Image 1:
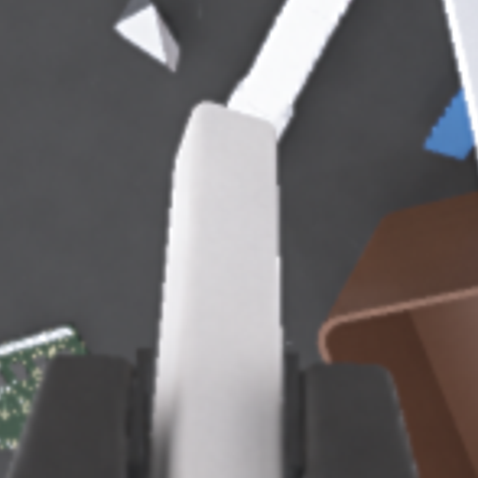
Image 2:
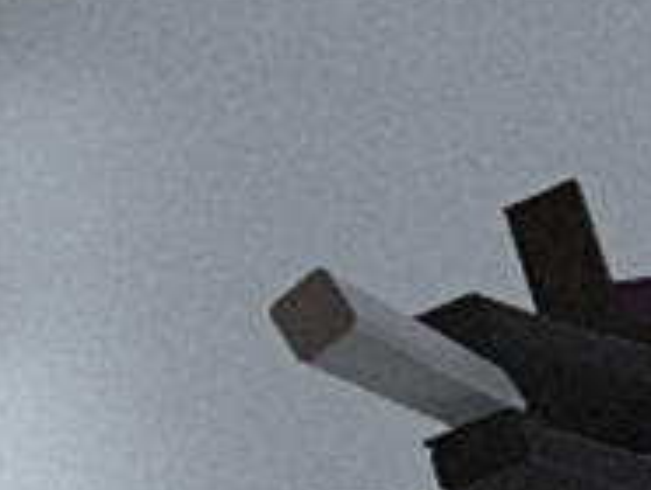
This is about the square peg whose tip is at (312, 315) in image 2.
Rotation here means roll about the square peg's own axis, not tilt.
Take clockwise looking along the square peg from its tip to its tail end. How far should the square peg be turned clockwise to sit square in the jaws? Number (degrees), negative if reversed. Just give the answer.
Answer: 16

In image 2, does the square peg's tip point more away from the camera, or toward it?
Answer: Toward

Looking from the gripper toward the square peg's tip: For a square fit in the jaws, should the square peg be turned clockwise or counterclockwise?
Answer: Counterclockwise
